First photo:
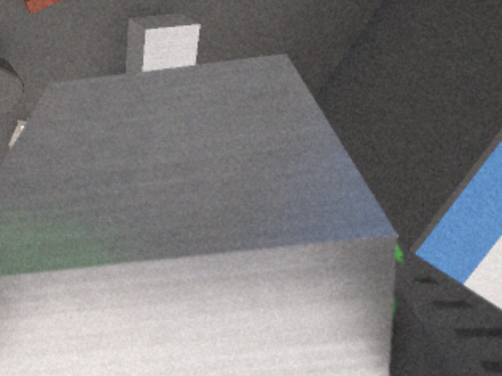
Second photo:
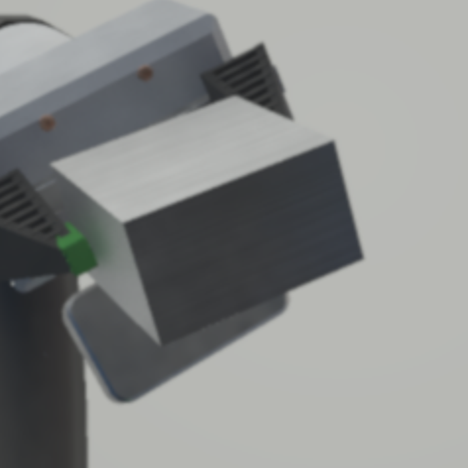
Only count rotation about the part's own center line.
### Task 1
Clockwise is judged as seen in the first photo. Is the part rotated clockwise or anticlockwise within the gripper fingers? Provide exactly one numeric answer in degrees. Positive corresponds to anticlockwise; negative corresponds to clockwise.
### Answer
7
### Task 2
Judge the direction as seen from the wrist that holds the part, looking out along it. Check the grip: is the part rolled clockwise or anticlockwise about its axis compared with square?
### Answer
anticlockwise
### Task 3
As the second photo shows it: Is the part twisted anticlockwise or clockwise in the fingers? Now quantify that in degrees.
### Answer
7 deg clockwise
